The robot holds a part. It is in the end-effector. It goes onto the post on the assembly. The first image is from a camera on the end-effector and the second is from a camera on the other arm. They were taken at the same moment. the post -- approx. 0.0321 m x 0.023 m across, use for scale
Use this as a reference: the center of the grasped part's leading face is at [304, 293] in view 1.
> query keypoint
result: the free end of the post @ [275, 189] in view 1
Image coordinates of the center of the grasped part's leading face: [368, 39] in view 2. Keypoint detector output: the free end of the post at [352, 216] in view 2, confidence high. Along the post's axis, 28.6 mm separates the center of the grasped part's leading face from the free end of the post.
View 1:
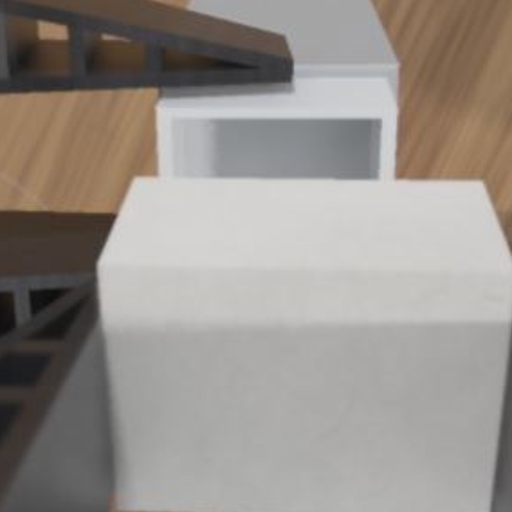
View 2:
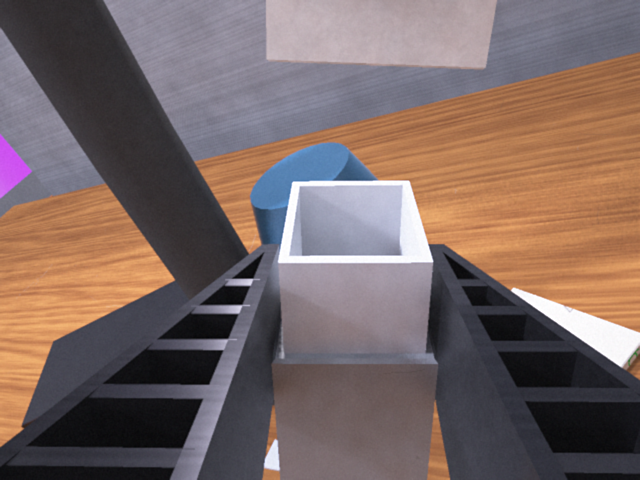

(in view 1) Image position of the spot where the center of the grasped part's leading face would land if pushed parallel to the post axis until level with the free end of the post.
[301, 205]
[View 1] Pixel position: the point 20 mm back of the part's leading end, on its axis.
[302, 391]
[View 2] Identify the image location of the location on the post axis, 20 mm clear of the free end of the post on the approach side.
[353, 101]
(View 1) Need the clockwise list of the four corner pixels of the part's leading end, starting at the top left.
[135, 176], [481, 180], [460, 401], [148, 392]
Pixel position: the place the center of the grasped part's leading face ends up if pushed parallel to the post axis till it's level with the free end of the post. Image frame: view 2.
[365, 207]
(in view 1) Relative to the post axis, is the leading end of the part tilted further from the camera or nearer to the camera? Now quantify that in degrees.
Nearer, 3°
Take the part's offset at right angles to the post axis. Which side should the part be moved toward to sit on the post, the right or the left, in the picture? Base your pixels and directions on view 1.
left
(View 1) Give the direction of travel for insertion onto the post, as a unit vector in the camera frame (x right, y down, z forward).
[0.06, -0.39, 0.92]
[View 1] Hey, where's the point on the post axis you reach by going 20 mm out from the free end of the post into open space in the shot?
[273, 244]
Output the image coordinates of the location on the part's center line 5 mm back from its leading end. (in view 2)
[371, 5]
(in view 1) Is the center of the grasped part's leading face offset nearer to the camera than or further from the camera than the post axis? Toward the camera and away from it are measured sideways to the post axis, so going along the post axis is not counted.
Further
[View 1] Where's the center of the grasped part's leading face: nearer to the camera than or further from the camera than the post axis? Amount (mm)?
Further, 2.4 mm
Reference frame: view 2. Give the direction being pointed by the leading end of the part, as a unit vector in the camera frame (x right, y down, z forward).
[-0.03, 0.87, 0.49]
